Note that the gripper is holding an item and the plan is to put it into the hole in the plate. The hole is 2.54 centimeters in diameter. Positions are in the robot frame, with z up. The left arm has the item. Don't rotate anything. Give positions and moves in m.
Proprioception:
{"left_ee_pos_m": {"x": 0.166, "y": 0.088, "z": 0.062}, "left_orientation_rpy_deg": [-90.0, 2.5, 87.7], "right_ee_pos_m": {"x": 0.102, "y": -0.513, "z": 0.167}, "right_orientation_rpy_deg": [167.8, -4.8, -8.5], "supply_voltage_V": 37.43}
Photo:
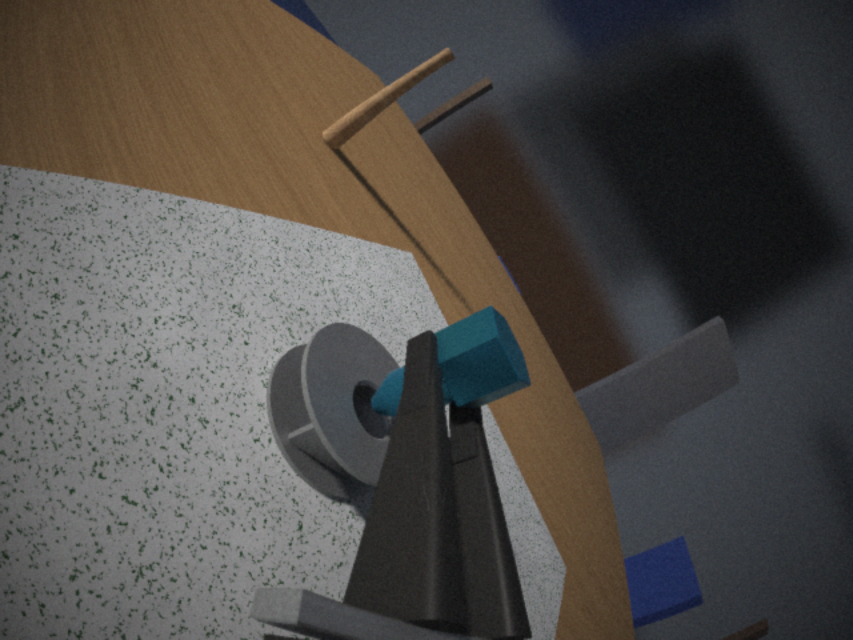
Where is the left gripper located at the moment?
{"x": 0.166, "y": 0.088, "z": 0.062}
